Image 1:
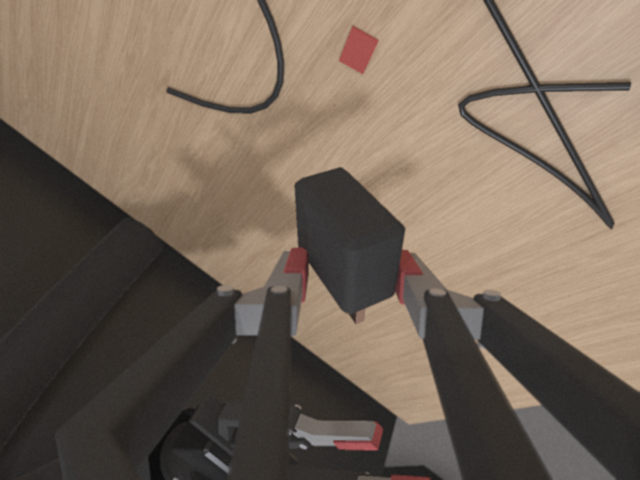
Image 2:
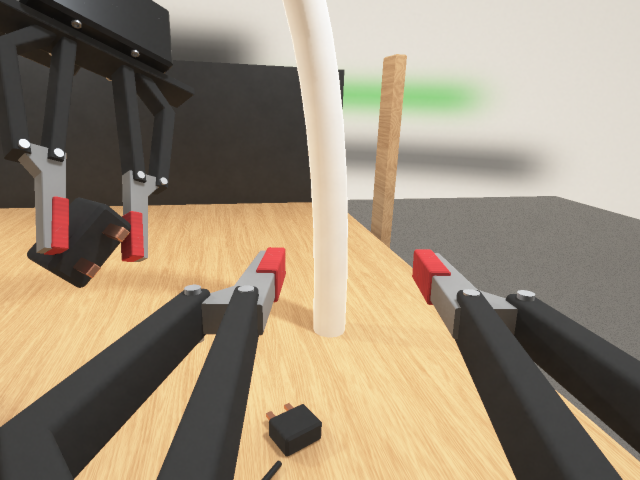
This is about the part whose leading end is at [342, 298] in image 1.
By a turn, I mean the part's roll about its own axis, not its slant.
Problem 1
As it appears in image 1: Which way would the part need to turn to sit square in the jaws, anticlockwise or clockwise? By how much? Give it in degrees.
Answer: 28° clockwise
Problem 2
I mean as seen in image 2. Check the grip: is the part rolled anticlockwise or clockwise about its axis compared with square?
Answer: Clockwise
